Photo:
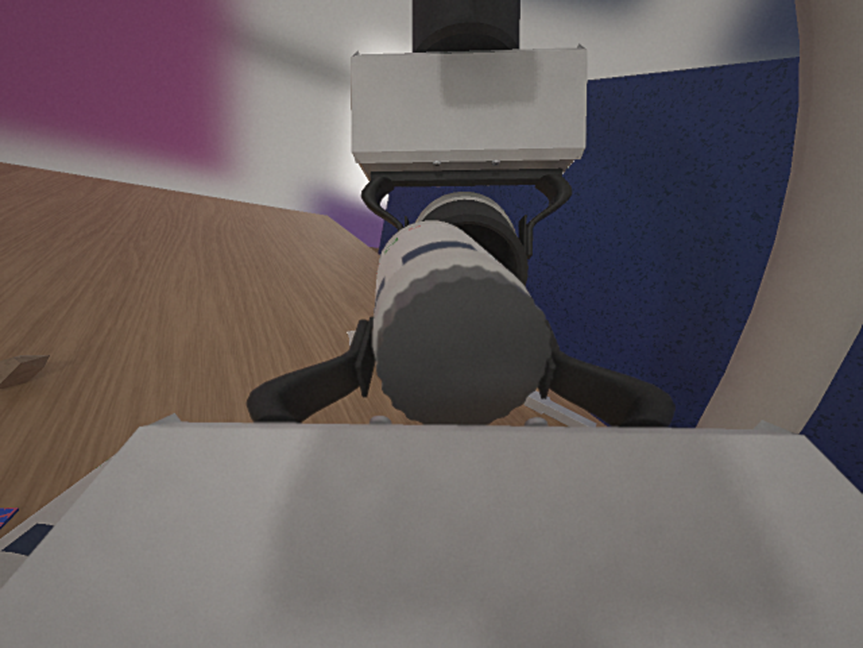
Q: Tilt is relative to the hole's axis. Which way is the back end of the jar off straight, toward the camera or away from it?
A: Toward the camera, by 5°.
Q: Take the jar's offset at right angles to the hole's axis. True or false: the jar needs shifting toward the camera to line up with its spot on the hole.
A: False
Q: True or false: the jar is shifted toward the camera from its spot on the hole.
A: True
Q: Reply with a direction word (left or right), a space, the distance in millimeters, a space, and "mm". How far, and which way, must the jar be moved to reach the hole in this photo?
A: right 20 mm
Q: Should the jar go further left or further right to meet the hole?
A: right
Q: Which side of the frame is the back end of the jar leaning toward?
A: Right
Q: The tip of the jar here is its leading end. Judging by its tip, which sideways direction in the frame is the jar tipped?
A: Left
